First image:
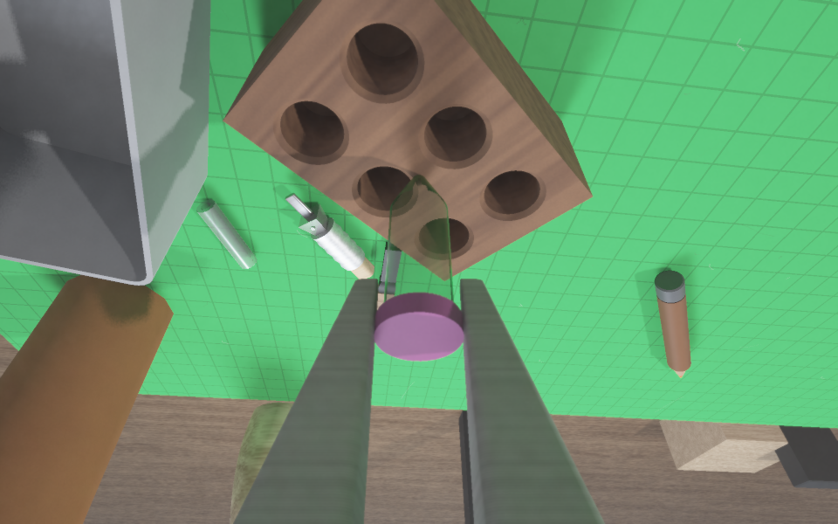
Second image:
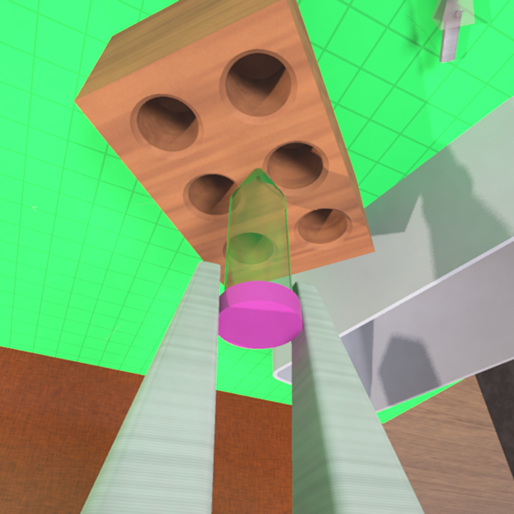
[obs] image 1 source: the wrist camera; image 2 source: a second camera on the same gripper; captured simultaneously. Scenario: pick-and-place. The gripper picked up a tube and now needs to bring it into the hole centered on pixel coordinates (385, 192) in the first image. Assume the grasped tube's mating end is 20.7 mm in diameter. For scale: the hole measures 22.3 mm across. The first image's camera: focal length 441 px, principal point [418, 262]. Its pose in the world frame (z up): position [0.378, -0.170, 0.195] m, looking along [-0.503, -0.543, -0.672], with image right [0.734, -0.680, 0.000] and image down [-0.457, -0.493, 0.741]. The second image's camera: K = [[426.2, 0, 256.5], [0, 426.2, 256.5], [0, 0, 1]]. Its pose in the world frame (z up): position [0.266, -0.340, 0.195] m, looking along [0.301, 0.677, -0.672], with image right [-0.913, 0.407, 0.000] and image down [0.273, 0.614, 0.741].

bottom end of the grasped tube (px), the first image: [418, 180]
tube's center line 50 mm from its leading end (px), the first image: [418, 280]
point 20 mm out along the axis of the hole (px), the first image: [382, 227]
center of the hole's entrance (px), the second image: [295, 170]
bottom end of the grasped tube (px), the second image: [257, 173]
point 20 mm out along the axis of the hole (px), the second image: [298, 203]
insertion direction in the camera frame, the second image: [0.00, -0.74, 0.67]
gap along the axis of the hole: 0.1 mm
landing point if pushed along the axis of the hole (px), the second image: [257, 173]
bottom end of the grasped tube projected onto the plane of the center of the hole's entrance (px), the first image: [418, 179]
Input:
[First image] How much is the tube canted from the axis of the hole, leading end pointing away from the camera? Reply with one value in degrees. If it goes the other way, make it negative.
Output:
0.0
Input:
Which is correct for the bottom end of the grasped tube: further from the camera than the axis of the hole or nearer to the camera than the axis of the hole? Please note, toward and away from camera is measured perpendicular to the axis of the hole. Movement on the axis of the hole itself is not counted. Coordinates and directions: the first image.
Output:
nearer
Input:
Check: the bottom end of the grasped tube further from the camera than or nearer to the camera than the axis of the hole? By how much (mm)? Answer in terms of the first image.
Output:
nearer, 7.0 mm
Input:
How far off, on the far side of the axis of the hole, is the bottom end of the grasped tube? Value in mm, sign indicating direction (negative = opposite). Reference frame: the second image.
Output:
0.5
